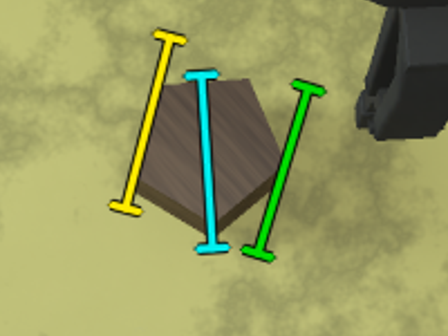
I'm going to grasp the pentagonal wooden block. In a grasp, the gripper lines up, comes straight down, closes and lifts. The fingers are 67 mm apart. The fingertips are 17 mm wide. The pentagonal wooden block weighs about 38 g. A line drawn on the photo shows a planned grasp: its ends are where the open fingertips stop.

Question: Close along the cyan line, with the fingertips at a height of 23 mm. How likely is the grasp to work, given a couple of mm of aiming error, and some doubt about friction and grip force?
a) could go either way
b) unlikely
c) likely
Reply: c
